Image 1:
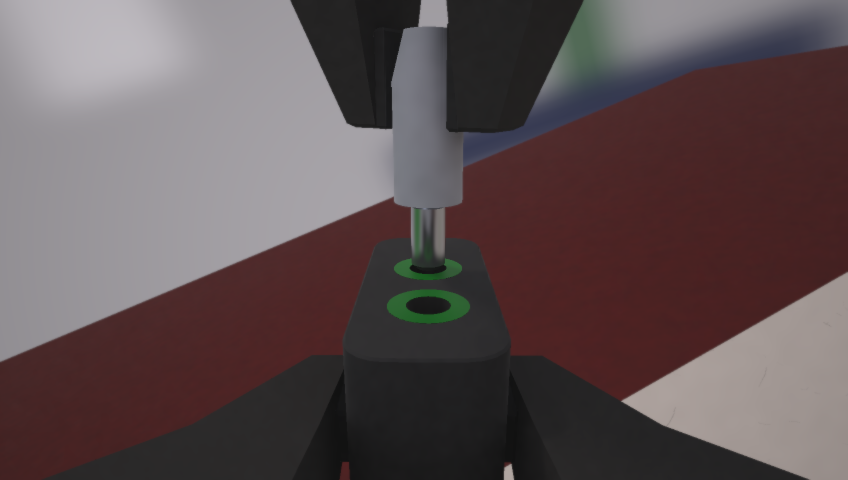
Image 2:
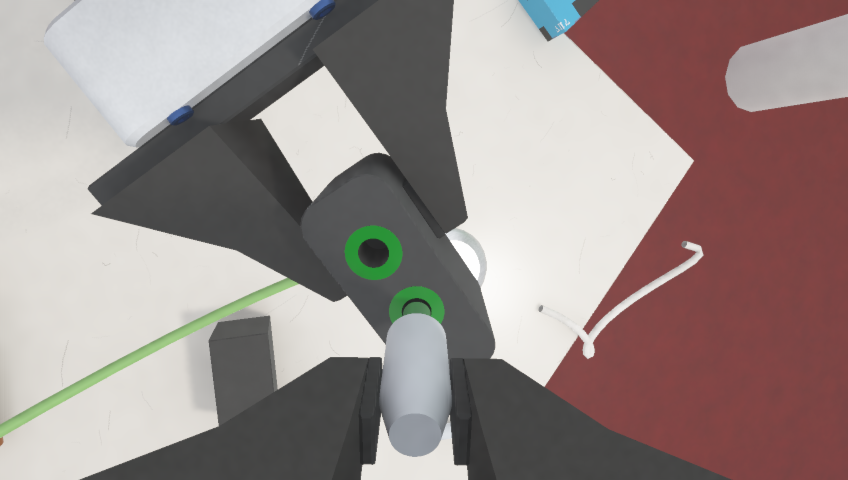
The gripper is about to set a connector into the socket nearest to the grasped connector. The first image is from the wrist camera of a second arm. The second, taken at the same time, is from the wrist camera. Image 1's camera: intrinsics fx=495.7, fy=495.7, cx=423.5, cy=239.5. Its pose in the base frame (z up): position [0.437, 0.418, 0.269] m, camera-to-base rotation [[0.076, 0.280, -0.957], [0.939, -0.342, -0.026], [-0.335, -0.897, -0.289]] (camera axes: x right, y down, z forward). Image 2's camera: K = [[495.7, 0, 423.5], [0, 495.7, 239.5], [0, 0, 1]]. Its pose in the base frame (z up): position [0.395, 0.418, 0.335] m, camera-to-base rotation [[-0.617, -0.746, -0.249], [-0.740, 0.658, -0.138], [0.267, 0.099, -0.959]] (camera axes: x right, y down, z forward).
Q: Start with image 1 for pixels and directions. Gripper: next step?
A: It's lined up and straight, so push it straight in.
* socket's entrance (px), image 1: (428, 267)
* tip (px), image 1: (428, 266)
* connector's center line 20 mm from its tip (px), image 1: (428, 142)
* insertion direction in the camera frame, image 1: [0.00, 0.96, 0.28]
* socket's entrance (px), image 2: (416, 311)
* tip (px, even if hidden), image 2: (416, 312)
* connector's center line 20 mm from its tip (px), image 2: (416, 368)
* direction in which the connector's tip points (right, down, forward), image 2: [-0.01, -0.31, 0.95]
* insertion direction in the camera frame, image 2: [0.00, -0.31, 0.95]
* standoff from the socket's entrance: 0.2 mm
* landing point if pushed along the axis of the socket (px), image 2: (416, 312)
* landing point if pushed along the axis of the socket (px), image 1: (428, 267)
